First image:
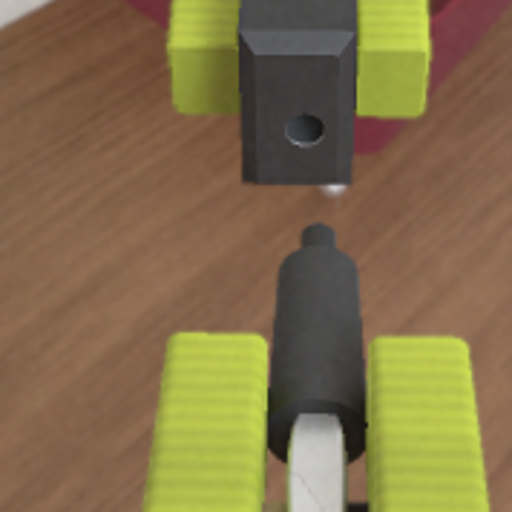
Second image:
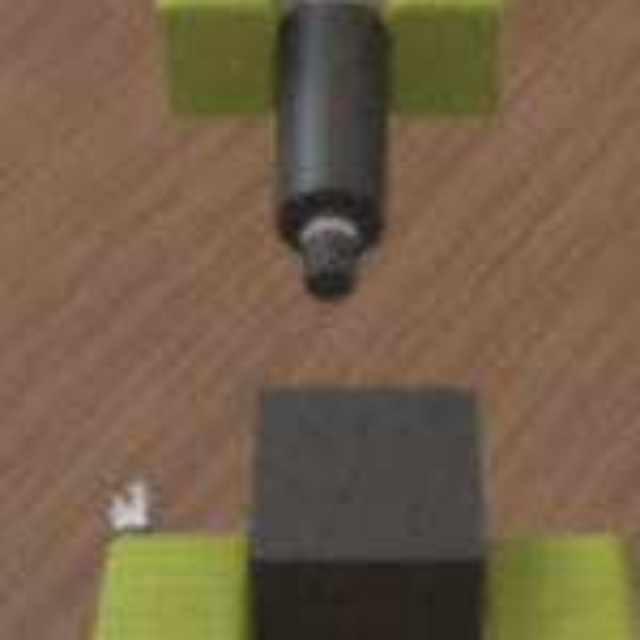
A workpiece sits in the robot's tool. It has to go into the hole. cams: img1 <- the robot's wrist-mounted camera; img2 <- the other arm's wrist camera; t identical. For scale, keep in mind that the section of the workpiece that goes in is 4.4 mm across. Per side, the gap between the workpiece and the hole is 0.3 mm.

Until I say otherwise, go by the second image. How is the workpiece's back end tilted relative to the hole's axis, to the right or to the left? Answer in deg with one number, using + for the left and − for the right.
0

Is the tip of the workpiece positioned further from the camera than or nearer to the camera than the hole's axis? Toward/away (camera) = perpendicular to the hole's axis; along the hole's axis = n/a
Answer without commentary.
nearer

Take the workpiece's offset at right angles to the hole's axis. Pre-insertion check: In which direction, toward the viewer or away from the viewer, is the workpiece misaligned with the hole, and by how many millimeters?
Toward the viewer, 1 mm

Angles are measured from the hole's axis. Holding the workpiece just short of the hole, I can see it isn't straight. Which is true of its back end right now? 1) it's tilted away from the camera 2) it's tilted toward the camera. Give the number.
2

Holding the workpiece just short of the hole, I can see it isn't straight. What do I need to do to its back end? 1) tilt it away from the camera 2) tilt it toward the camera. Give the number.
1

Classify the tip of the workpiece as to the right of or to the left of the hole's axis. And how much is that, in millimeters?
left, 2 mm

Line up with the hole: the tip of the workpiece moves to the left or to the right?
right

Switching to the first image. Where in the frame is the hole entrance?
(305, 130)

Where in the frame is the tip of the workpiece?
(318, 236)

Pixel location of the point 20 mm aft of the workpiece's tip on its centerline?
(317, 367)

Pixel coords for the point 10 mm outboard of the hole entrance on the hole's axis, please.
(303, 184)

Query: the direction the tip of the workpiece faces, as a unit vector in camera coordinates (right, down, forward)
[0.02, -0.50, 0.86]

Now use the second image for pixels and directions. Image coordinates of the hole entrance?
(352, 499)

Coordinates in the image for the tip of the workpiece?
(329, 286)

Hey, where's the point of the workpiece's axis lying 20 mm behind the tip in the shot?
(331, 109)

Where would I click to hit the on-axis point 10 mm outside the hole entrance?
(352, 394)

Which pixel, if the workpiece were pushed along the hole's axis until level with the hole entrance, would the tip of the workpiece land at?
(325, 487)

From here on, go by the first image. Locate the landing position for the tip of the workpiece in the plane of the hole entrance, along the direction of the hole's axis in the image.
(319, 122)
